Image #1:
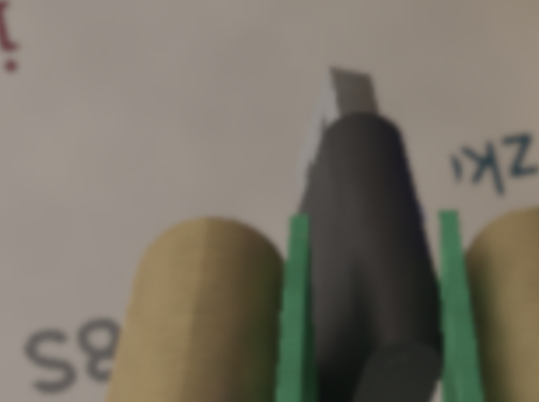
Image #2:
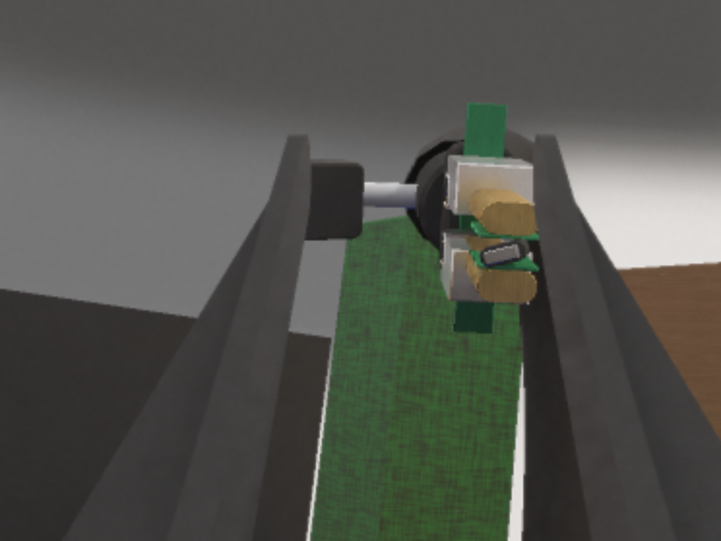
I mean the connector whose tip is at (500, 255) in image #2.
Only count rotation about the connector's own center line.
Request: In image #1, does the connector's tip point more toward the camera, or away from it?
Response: Away

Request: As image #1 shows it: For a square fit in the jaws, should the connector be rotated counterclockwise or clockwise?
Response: Counterclockwise
